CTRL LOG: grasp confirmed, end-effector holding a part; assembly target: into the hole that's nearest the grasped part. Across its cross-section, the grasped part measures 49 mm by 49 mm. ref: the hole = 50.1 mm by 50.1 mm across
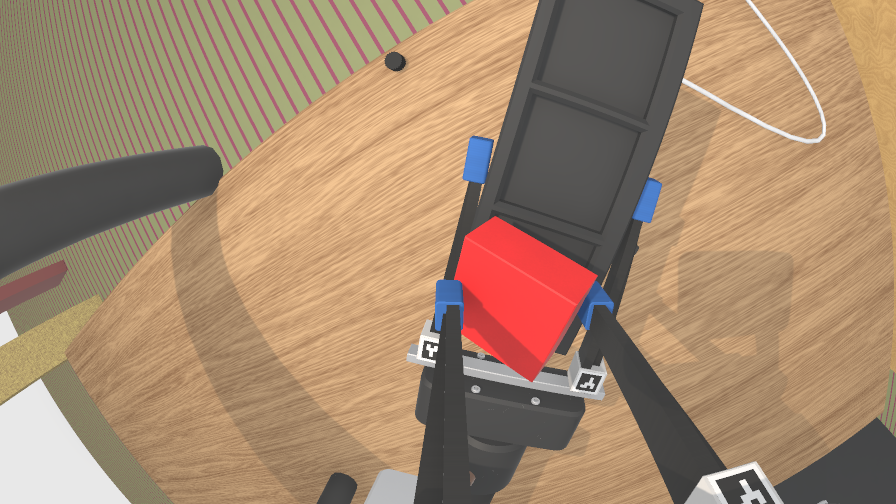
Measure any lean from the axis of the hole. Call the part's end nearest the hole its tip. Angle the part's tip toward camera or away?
away

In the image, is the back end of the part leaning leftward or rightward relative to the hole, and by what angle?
Leftward, 28°

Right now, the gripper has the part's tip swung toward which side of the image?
Right

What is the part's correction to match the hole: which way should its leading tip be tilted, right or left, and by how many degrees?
Left, 28 degrees

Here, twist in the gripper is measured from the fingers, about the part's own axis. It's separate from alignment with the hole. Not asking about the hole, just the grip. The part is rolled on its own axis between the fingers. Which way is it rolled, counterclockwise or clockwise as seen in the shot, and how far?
Clockwise, 11°

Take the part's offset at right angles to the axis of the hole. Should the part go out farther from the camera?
Yes

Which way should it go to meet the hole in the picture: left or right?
Right

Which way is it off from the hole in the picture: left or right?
Left

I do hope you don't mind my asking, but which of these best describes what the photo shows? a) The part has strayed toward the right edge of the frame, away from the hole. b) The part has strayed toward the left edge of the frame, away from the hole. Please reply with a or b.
b
